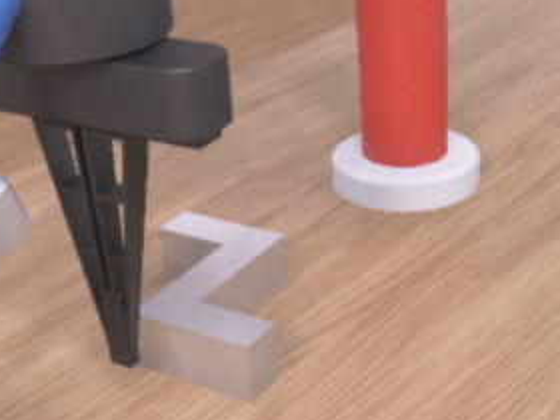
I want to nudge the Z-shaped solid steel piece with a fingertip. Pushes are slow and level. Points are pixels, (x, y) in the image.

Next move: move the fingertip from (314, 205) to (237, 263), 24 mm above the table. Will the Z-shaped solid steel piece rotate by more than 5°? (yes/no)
no

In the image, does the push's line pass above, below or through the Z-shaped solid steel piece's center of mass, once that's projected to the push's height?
Through it

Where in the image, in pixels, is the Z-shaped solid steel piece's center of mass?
(214, 297)
